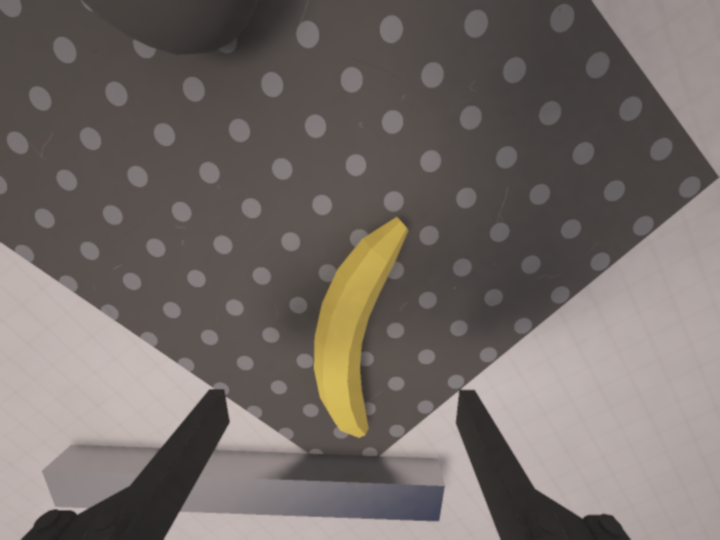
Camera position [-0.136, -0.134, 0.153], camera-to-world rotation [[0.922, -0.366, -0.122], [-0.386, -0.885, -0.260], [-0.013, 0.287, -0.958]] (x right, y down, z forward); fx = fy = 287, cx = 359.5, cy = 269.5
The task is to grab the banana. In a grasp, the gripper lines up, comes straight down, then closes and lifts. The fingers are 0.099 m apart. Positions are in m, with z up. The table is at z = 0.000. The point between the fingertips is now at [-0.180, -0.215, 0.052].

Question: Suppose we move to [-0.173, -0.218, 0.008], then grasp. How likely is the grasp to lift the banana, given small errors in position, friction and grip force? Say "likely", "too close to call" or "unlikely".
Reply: likely
